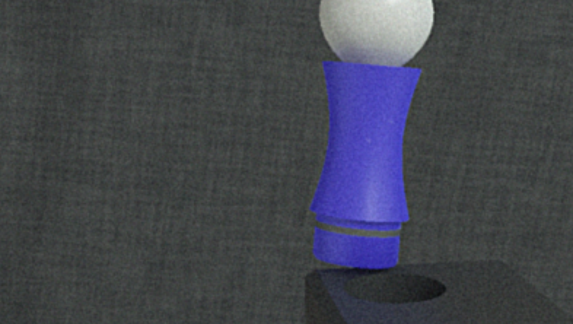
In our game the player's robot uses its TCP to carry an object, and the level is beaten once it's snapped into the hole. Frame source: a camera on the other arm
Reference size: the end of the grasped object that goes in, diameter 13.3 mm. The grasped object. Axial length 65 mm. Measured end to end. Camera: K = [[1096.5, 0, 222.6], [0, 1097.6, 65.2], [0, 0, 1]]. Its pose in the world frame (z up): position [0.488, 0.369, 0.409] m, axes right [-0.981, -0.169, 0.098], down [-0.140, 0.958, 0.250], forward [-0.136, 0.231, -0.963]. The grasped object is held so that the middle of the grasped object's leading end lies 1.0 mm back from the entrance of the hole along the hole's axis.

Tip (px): [354, 260]
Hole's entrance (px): [394, 287]
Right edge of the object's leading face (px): [395, 264]
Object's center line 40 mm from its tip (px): [376, 6]
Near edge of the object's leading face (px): [354, 267]
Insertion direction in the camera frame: [0.03, 1.00, 0.09]
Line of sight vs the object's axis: 80.5°
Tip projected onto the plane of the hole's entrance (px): [354, 266]
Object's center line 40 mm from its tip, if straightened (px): [348, 5]

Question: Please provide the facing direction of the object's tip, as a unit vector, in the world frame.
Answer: [-0.06, 0.97, 0.24]

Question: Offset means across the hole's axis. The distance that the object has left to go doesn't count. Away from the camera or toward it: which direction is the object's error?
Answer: Away from the camera.

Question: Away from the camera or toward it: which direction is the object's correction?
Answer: Toward the camera.

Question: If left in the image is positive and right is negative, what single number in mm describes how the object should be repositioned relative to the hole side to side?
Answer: -6 mm

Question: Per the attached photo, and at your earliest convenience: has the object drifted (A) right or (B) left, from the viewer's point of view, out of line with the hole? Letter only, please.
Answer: B

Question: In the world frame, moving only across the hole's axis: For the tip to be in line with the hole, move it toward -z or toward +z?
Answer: +z

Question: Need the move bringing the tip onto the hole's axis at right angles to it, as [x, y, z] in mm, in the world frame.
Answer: [-2.7, -2.6, 12.1]

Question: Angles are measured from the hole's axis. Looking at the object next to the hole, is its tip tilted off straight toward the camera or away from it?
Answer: Its tip is tilted off toward the camera.

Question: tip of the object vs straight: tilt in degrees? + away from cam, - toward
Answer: -5.8°

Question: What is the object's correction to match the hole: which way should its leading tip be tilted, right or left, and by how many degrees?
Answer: Right, 6.1 degrees
